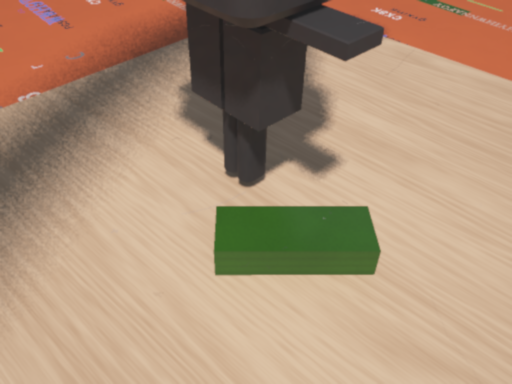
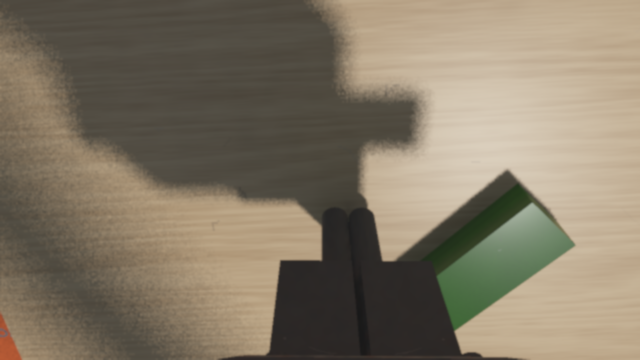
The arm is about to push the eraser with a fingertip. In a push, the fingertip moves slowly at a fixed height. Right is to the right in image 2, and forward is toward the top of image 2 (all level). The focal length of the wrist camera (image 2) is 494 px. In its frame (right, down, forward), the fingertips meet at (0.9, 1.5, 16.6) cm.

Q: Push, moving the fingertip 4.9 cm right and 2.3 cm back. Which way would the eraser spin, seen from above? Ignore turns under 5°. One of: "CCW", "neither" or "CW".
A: CCW
